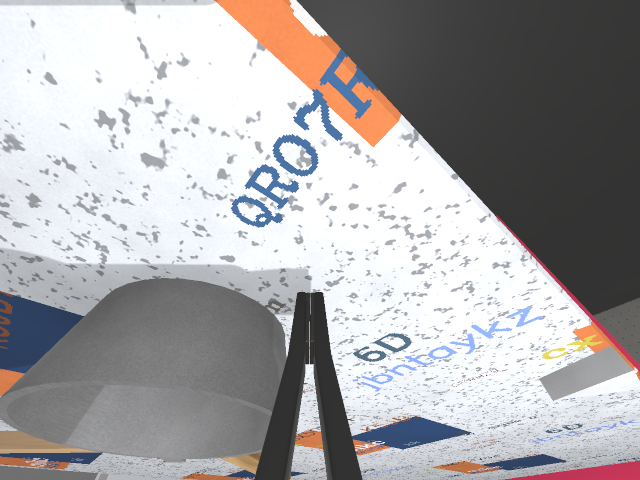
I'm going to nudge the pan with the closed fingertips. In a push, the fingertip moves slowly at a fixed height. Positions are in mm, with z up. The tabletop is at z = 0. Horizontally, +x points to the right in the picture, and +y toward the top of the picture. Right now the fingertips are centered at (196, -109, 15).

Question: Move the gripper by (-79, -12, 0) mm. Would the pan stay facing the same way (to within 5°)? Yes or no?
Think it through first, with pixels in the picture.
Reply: The push goes from (310, 305) to (144, 323).
In the picture, it goes mostly left.
The center of mass is at (197, 375). Projected to the push's height, it's at (199, 368).
The push's line passes above the center of mass.
Pushing left, above the center of mass, turns it counterclockwise.
Answer: No

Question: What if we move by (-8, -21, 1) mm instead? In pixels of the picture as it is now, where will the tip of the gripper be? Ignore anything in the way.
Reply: (295, 333)

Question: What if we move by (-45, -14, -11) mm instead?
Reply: (223, 305)

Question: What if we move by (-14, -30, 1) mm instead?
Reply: (285, 342)
